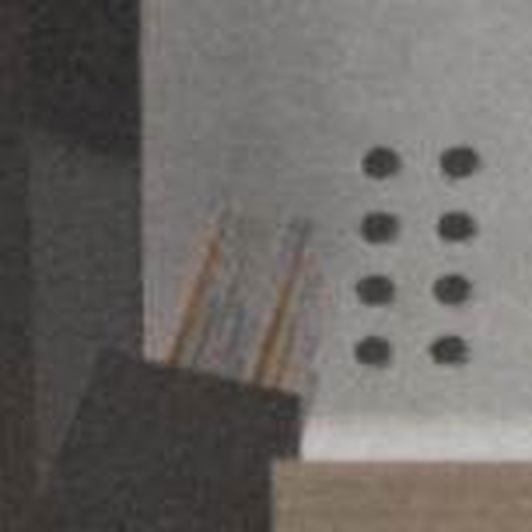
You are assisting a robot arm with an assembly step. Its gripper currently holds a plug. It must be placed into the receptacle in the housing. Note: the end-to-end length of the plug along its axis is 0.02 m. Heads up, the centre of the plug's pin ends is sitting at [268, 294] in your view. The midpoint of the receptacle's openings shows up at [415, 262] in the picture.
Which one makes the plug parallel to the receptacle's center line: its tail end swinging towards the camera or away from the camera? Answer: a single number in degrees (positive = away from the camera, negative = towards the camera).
-11.1
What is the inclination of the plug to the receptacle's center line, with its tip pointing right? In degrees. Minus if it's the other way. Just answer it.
19.0
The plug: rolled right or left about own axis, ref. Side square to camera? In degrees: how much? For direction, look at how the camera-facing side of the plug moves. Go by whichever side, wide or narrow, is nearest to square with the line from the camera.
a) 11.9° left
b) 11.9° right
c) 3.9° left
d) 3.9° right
a
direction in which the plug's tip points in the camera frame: [0.29, -0.60, 0.74]
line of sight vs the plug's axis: 53.1°
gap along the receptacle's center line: 2 mm
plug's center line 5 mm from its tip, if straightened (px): [276, 399]
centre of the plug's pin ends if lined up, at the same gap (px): [420, 292]
